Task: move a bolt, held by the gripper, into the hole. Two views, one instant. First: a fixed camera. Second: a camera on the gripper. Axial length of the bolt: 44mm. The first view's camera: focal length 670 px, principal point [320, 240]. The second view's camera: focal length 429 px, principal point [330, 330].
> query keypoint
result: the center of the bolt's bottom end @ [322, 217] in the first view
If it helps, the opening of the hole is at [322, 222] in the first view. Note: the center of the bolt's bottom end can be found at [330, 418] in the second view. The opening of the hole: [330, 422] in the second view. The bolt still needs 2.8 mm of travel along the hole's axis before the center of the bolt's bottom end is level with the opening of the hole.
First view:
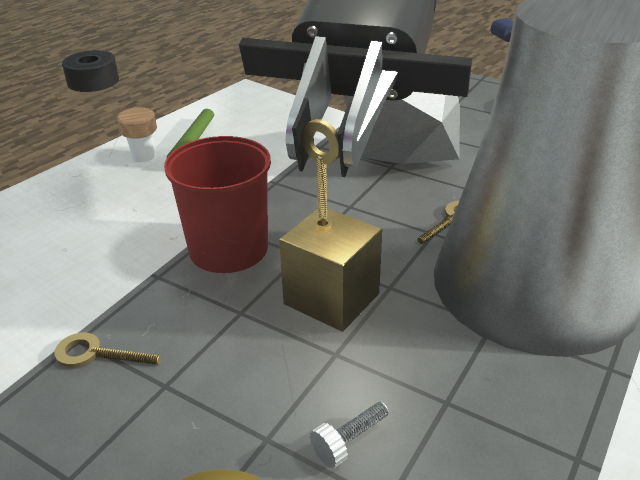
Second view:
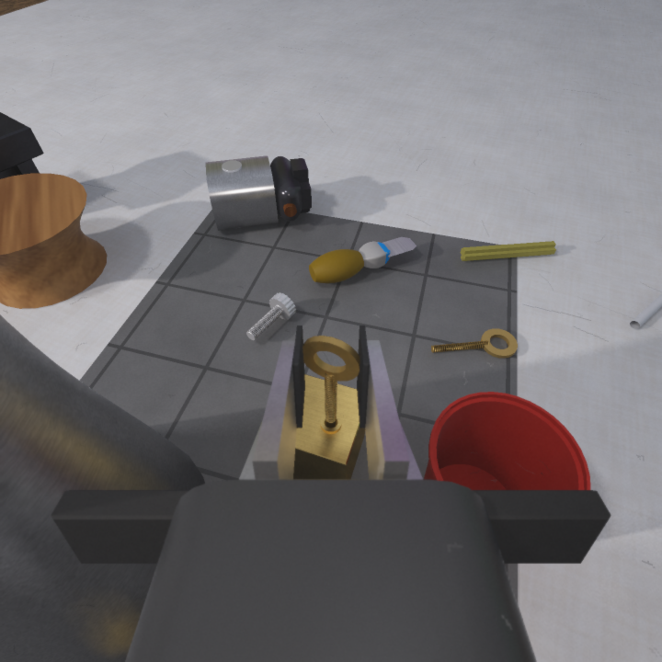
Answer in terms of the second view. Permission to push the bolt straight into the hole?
Yes. It's lined up and straight, so push it straight in.
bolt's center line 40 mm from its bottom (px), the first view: [321, 130]
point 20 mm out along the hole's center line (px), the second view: [330, 392]
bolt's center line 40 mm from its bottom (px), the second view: [330, 348]
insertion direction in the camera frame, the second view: [0.00, 0.64, 0.77]
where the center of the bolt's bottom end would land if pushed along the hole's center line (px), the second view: [330, 422]
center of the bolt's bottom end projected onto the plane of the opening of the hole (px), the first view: [322, 222]
